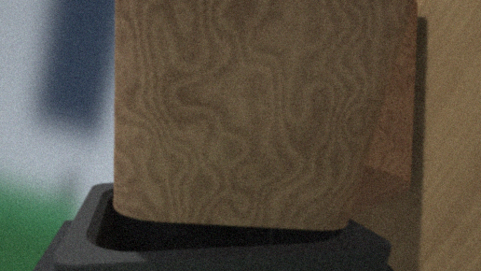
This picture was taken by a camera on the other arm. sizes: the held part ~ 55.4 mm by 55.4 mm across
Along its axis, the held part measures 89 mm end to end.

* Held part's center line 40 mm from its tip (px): [239, 29]
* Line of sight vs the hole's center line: 74°
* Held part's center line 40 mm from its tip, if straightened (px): [223, 28]
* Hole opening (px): [201, 205]
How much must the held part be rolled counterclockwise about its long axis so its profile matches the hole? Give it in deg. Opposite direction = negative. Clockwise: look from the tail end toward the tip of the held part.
+1
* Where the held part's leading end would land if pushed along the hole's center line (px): [216, 205]
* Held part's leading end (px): [217, 194]
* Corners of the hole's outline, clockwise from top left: [110, 186], [265, 181], [352, 237], [88, 250]
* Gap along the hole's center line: 3 mm
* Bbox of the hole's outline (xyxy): [88, 181, 352, 250]
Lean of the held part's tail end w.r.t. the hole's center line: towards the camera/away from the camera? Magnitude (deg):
Away, 1°
